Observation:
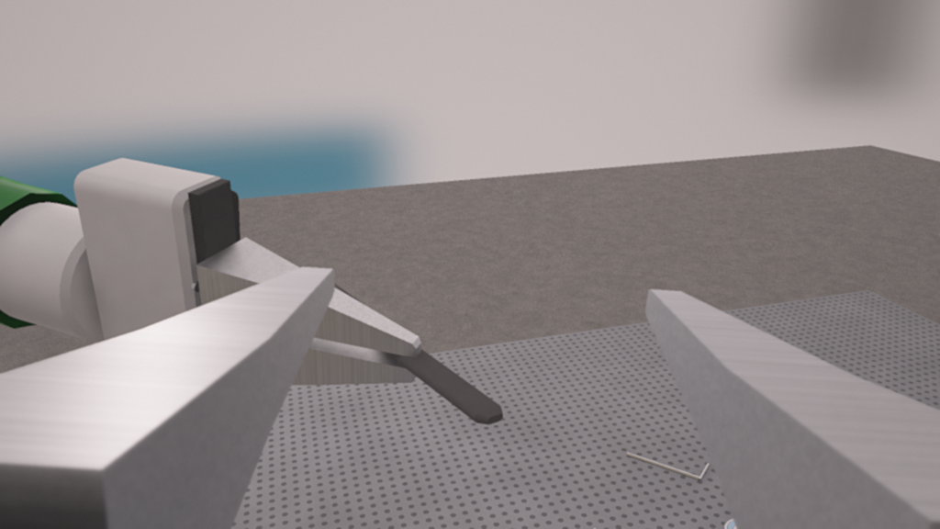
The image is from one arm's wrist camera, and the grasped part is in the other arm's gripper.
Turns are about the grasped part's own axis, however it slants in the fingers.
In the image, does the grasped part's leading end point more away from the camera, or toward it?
Toward
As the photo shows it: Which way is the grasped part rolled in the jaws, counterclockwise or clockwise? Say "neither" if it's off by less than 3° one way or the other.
Clockwise
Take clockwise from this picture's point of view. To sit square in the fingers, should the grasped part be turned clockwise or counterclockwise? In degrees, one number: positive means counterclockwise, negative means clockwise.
8
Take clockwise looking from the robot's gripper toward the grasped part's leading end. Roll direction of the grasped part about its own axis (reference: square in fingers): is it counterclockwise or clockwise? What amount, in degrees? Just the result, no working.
Counterclockwise, 8°
